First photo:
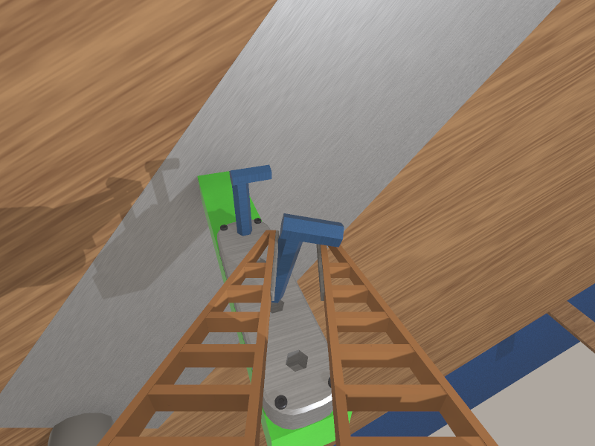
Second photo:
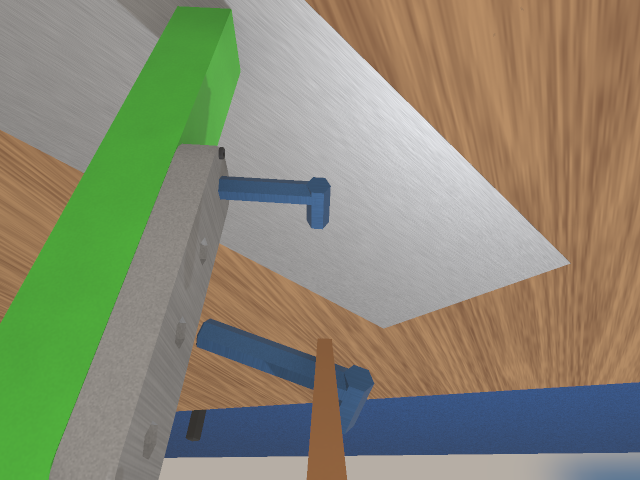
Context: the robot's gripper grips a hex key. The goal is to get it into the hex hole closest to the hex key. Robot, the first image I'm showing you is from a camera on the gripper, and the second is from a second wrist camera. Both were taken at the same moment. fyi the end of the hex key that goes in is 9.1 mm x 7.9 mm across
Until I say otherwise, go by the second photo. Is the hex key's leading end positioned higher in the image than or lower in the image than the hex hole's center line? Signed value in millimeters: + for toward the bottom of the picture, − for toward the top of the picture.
-0.7
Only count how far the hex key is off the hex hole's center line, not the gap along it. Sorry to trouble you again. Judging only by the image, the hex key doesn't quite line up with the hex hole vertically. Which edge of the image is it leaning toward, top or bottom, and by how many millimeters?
Top, 0.7 mm
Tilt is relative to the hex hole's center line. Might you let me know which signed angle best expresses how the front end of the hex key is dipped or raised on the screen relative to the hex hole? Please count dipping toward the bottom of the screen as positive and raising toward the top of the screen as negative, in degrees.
-15°
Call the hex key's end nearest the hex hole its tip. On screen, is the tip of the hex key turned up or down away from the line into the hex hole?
up
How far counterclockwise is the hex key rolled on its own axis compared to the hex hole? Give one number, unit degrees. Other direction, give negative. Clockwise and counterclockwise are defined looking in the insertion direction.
-21
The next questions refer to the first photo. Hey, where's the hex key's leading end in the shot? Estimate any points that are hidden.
(273, 295)
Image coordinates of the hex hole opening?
(274, 305)
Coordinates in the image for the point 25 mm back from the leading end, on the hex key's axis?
(283, 264)
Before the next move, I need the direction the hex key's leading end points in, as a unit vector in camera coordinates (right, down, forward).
[-0.21, 0.66, 0.72]
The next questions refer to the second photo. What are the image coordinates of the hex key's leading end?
(202, 331)
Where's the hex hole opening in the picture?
(180, 332)
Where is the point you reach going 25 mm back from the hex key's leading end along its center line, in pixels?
(280, 360)
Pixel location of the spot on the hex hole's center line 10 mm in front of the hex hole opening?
(214, 334)
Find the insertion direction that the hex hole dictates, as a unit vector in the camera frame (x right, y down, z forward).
[-1.00, -0.06, 0.03]
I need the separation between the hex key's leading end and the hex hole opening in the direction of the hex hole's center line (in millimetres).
6.3
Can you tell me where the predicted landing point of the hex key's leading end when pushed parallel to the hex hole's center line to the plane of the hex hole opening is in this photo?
(181, 330)
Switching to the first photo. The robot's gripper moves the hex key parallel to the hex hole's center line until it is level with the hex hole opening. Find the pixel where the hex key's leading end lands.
(273, 304)
